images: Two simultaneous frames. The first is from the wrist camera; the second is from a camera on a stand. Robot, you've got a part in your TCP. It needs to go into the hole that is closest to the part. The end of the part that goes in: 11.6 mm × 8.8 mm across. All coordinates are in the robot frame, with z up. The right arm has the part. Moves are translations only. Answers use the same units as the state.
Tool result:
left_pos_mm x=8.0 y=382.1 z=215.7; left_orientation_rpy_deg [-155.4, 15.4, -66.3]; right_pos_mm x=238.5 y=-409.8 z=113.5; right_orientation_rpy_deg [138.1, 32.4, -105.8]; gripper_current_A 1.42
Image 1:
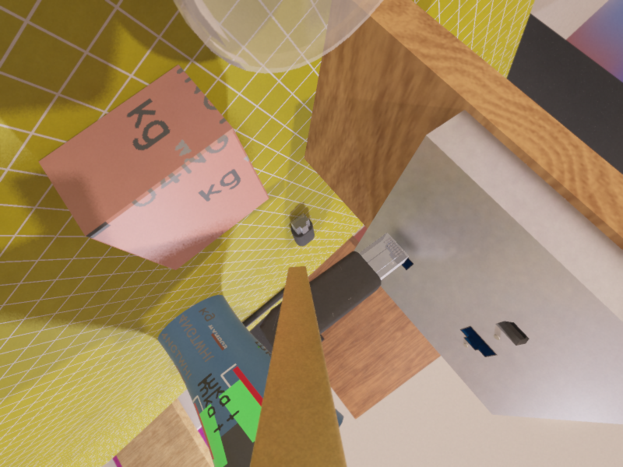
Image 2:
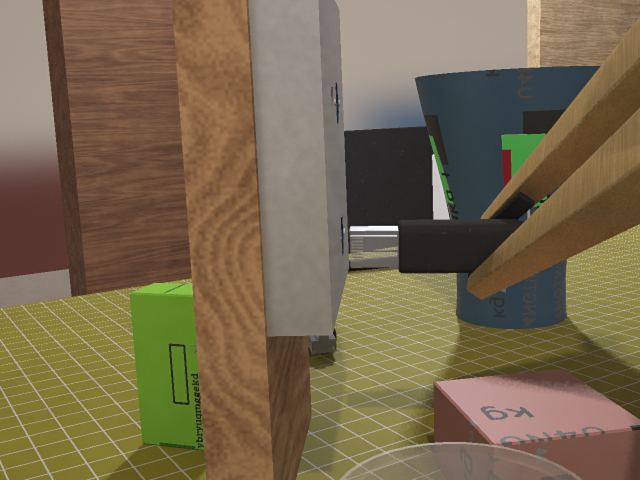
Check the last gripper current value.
1.42 A

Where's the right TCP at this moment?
x=238.5 y=-409.8 z=113.5
